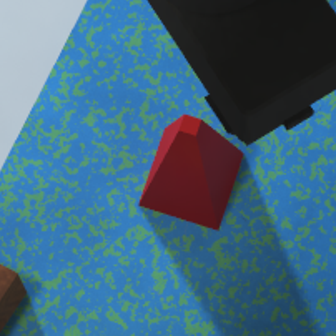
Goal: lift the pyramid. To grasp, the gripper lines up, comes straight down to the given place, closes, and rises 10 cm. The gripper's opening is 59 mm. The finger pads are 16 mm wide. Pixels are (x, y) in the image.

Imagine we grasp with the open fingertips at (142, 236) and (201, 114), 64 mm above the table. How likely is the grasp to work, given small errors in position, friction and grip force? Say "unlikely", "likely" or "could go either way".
likely
